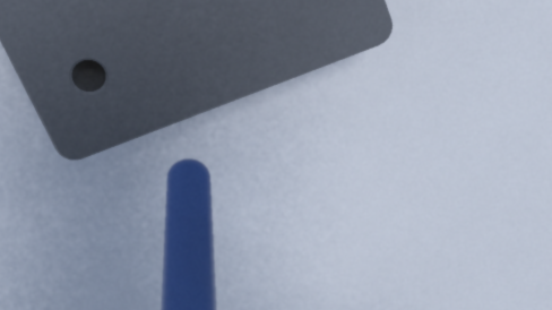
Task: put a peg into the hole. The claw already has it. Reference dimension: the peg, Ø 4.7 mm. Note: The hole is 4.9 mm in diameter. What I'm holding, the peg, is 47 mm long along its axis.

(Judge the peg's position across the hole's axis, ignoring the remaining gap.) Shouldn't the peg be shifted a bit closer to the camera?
No

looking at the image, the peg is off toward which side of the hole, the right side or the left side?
the right side
